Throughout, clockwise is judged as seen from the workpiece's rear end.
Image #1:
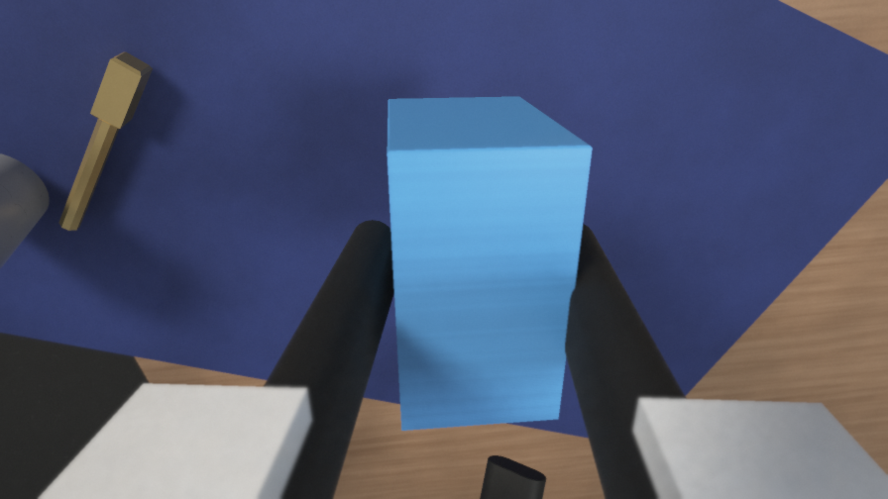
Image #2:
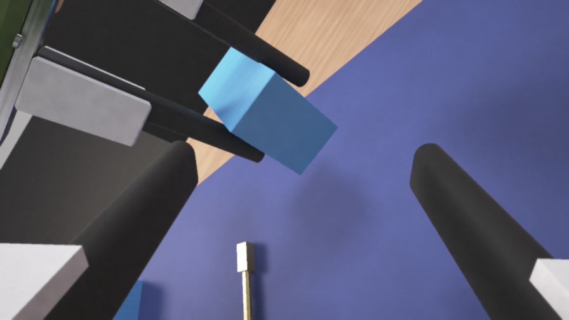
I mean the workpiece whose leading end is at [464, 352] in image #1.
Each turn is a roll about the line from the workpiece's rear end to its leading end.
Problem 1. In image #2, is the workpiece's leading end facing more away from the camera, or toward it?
toward

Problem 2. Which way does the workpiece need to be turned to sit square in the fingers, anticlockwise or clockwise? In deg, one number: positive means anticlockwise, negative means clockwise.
-9

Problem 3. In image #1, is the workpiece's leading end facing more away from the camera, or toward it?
away
